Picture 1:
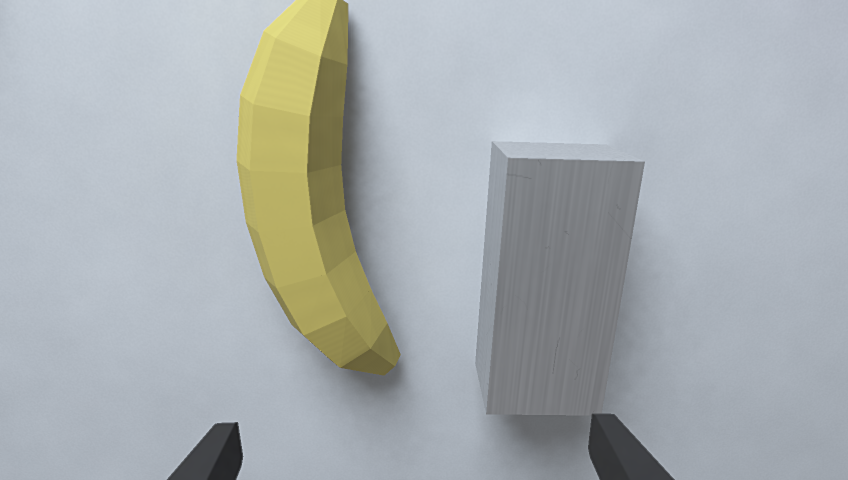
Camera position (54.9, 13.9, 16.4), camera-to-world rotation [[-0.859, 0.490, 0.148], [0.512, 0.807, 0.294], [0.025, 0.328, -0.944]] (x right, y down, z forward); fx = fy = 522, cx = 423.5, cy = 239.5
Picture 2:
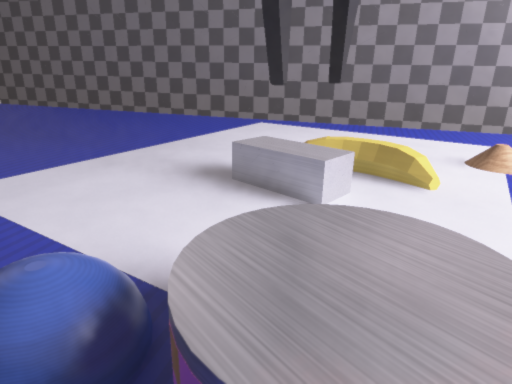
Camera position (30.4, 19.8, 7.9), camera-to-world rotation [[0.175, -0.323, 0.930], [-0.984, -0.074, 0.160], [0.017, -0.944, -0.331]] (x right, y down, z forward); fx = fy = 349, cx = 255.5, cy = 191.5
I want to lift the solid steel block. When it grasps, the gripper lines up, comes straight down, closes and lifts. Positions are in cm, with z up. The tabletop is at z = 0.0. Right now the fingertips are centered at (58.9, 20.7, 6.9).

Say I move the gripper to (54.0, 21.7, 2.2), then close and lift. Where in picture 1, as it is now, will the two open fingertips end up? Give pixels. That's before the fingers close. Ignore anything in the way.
(443, 282) and (700, 277)

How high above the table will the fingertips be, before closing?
2.2 cm

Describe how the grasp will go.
It's held firmly, and lifts cleanly.

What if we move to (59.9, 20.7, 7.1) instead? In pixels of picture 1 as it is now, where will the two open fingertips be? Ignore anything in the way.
(200, 465) and (550, 456)

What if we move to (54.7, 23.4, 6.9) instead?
(465, 443) and (805, 435)

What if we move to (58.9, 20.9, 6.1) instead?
(259, 423) and (583, 415)

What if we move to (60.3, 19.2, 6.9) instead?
(147, 421) and (504, 413)

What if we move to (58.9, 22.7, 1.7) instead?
(329, 372) and (564, 367)

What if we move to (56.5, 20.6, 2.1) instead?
(352, 294) and (607, 289)
